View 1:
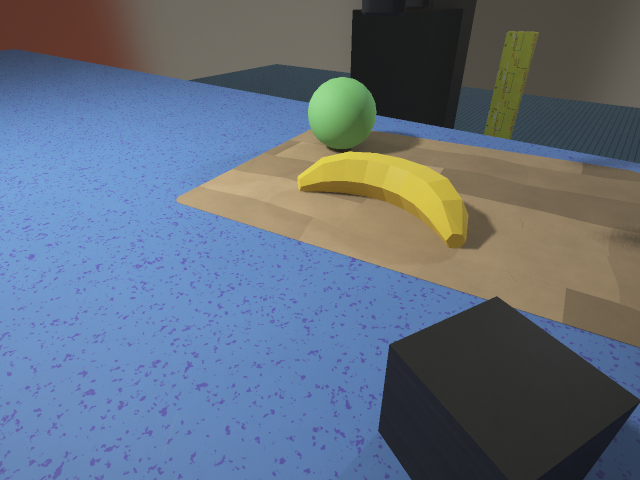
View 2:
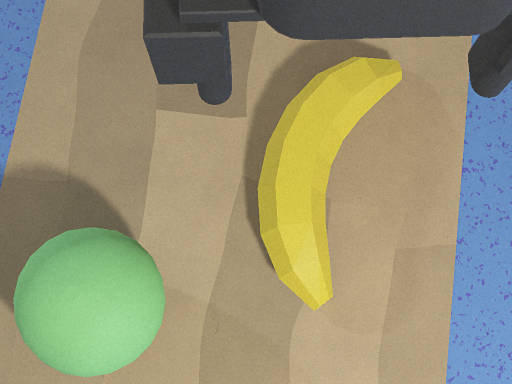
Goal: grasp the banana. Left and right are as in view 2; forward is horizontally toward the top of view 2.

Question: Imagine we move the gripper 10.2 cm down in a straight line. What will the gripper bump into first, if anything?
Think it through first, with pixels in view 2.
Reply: Path of the gripper's tip: (350, 75) to (324, 156)
Height above the table: 12.9 cm to 2.7 cm
Nothing is in the way.
Answer: Nothing
